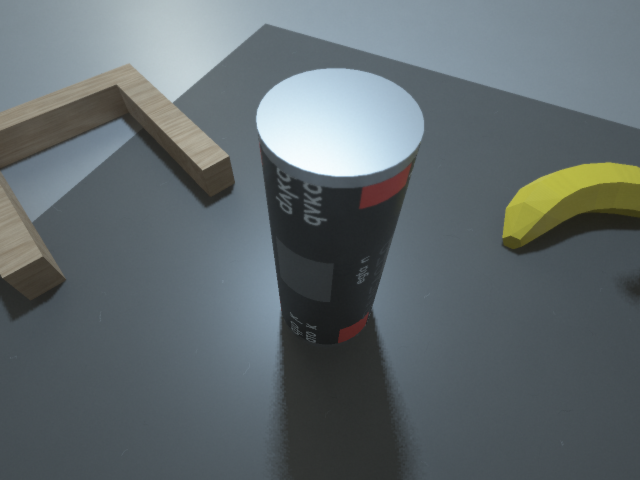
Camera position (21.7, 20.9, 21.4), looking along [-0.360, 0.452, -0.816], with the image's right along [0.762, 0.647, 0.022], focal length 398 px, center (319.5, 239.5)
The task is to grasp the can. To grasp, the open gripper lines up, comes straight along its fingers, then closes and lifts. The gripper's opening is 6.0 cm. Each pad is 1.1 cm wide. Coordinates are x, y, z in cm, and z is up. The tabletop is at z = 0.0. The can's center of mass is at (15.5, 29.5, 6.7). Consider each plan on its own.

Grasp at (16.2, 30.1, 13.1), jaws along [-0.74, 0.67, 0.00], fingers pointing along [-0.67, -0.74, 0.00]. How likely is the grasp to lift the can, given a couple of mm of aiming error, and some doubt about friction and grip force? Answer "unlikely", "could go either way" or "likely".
could go either way

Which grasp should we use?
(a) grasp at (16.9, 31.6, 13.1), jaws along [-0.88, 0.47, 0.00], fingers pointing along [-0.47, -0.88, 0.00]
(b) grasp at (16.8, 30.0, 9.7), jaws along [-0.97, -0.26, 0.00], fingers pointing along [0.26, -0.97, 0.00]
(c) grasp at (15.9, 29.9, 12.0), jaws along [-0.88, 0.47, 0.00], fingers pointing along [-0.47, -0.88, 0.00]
(c)

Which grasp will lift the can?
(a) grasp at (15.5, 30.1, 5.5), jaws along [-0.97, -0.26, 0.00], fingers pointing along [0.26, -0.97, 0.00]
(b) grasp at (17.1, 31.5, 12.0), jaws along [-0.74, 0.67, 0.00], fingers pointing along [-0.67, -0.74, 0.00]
(a)
